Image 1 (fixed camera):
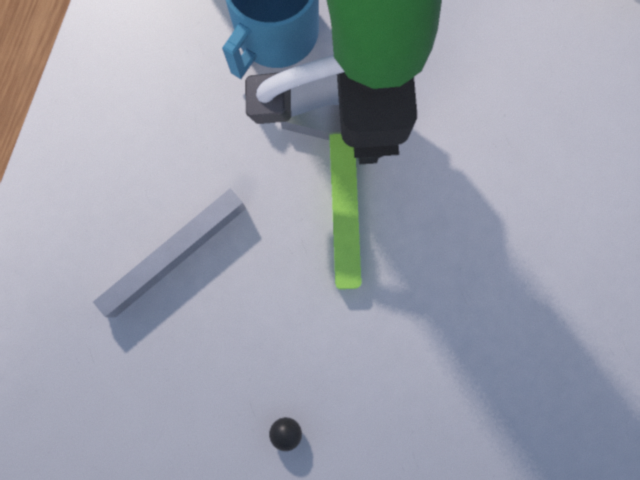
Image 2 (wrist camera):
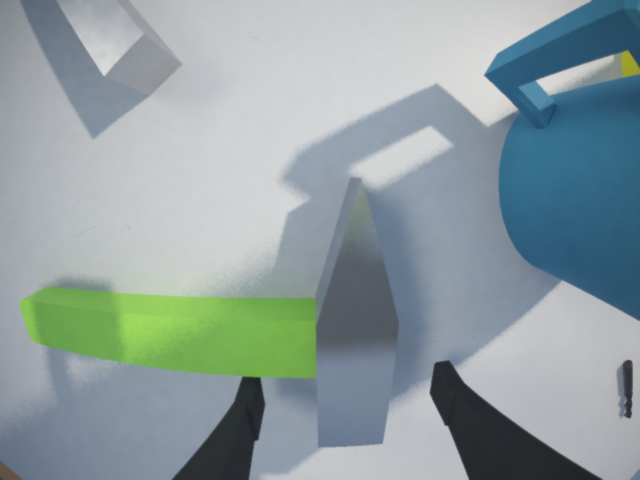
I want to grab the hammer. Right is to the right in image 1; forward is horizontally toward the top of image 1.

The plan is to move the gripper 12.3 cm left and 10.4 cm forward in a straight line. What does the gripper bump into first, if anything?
The hammer
